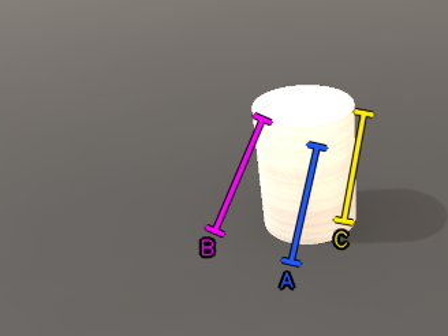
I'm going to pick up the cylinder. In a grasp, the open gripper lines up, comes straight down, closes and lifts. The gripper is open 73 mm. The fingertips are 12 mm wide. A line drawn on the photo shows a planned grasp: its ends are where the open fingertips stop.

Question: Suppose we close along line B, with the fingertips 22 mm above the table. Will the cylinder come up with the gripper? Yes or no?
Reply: No
